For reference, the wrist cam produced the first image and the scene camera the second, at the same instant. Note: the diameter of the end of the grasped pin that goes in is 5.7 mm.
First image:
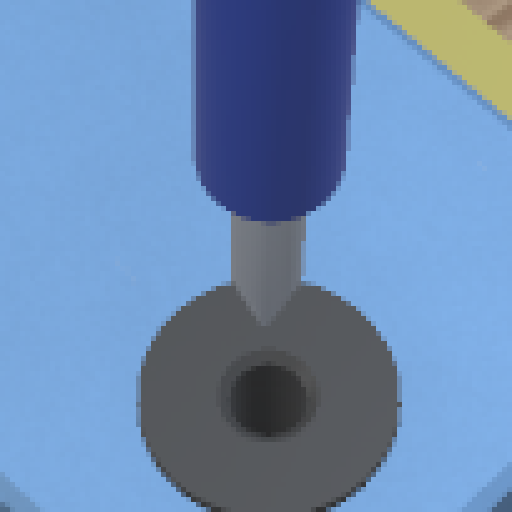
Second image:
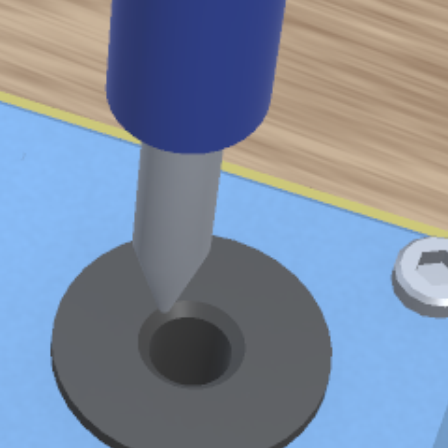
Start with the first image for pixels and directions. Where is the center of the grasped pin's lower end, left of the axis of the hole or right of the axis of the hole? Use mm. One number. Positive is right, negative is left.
-0.3
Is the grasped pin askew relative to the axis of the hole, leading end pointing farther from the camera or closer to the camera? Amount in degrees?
1 degree closer
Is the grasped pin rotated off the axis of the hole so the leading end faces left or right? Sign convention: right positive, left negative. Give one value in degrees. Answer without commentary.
-1
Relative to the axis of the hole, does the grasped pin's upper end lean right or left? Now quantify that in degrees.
1 degree right
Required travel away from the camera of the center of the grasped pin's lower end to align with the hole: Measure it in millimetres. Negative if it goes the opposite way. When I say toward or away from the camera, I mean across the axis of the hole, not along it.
-3.2
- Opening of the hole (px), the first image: x=268, y=395
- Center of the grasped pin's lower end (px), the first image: x=264, y=321
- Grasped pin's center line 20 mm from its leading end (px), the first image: x=269, y=194
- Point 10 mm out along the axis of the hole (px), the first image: x=268, y=341
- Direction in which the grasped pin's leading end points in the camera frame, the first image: [-0.03, 0.39, 0.92]
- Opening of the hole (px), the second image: x=191, y=344
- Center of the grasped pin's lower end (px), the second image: x=164, y=308
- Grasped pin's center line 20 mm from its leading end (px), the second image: x=182, y=141
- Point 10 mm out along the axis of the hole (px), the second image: x=204, y=269
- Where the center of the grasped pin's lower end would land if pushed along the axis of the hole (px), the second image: x=155, y=360
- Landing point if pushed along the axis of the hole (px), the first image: x=264, y=360
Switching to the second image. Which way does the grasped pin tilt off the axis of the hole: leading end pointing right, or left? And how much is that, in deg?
2 degrees right
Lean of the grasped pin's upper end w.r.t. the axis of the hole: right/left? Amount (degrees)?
2 degrees left
